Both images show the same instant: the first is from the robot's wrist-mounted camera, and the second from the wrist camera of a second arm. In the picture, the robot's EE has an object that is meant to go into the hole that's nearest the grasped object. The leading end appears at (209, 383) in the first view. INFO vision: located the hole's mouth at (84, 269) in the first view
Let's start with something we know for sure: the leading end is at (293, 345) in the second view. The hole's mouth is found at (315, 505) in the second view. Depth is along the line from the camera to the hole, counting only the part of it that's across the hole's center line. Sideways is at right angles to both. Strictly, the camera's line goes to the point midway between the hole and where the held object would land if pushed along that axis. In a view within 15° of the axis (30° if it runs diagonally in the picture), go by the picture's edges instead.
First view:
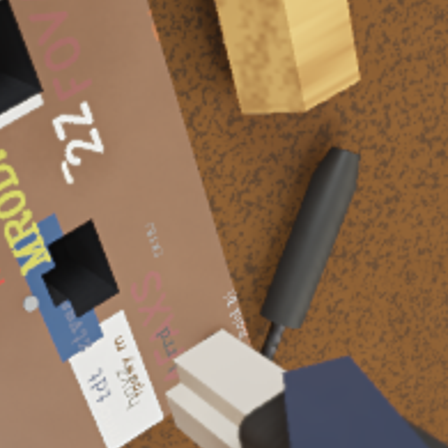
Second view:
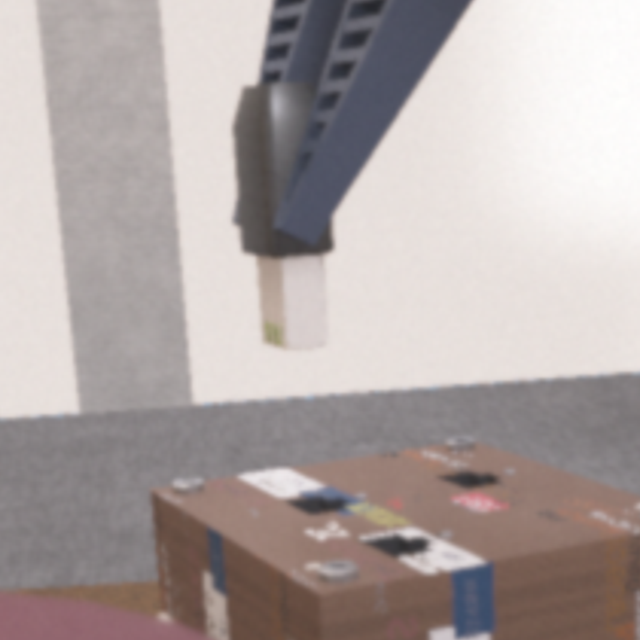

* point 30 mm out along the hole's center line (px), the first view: (215, 364)
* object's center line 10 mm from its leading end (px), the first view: (263, 424)
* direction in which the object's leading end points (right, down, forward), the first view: [-0.44, -0.40, 0.81]
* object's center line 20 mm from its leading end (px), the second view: (285, 221)
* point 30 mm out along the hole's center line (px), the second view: (304, 326)
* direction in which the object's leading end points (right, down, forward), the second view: [0.05, 0.95, 0.29]
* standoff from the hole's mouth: 26.4 mm
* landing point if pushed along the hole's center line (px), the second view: (302, 499)
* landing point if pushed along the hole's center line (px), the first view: (97, 298)
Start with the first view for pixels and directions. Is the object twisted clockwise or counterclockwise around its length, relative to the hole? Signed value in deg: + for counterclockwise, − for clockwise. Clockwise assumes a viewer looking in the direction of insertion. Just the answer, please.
-1
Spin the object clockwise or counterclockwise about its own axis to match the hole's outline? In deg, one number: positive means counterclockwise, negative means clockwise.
1
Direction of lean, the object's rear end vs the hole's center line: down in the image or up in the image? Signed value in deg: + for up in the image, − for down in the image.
0
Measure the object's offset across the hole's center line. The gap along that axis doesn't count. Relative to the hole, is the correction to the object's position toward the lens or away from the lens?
Toward the lens
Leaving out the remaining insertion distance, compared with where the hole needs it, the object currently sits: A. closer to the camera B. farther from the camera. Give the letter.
B
